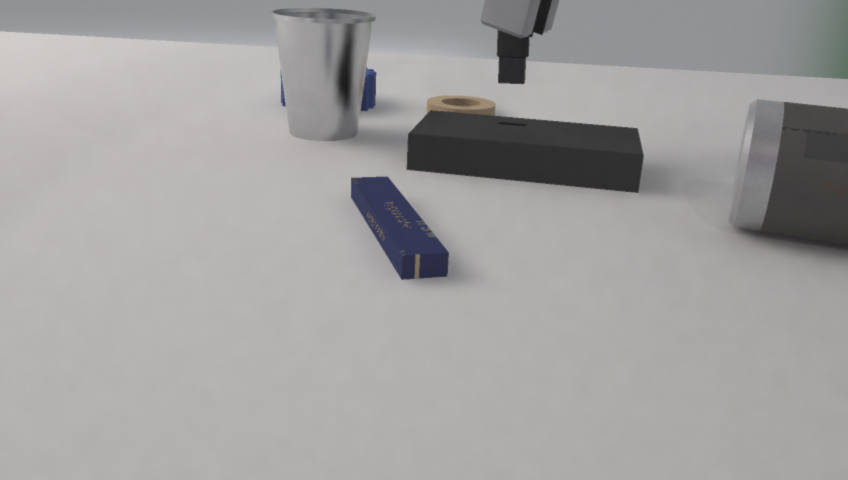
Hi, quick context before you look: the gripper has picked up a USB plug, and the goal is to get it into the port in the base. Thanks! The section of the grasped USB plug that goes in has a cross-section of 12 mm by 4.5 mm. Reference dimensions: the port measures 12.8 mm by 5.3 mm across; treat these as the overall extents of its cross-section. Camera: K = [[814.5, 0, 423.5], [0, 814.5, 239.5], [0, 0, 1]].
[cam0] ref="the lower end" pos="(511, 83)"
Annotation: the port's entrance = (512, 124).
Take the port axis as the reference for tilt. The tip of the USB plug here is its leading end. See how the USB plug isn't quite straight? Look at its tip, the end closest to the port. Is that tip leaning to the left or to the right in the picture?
Right

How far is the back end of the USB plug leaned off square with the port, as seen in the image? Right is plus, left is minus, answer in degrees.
-2.4°

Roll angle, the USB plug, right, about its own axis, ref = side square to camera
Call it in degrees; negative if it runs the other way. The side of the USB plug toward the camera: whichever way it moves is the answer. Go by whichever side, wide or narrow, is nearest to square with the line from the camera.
-13.2

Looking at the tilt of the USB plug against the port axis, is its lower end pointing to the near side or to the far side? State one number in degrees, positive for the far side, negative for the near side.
-5.2

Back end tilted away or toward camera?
away

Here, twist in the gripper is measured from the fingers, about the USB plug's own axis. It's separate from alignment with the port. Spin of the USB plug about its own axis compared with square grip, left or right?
Right

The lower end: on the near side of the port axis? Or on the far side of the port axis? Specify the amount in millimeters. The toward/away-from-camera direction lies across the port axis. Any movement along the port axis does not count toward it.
Far side, 8 mm

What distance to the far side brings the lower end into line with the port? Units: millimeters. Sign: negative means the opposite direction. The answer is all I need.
-8
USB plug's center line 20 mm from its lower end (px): (513, 39)
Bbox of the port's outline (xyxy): [497, 121, 526, 126]
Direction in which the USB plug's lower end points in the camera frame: [-0.02, 0.96, 0.27]
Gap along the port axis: 17 mm
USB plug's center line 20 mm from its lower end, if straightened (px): (515, 39)
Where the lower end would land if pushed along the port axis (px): (508, 119)
